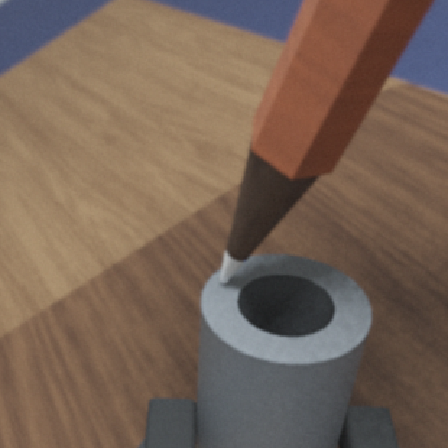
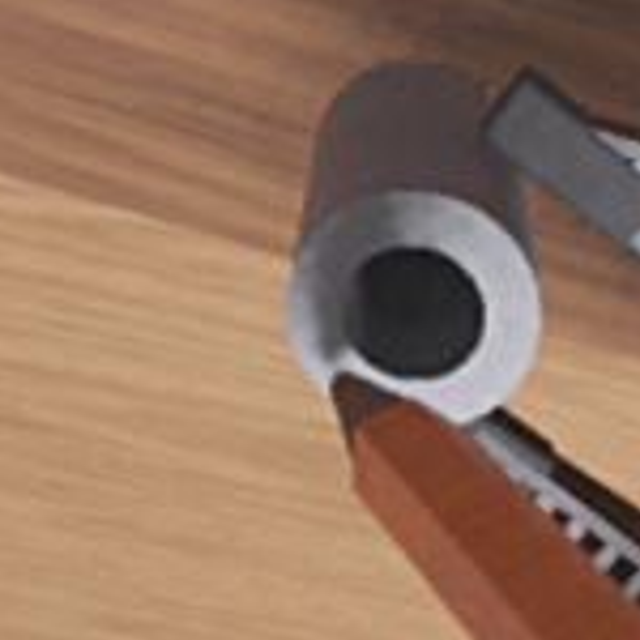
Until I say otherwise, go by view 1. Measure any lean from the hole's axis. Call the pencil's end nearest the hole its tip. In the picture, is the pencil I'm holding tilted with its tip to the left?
Yes
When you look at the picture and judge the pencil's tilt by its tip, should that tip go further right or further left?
The tip should go further right.
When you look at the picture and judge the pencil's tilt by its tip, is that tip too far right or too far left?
The tip is too far left.
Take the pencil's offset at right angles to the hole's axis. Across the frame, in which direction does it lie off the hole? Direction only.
left
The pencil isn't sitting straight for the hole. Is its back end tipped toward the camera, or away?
Toward
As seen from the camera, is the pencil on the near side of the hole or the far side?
far
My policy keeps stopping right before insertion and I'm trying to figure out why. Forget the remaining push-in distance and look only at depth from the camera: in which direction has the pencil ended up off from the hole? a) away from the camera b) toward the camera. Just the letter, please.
a
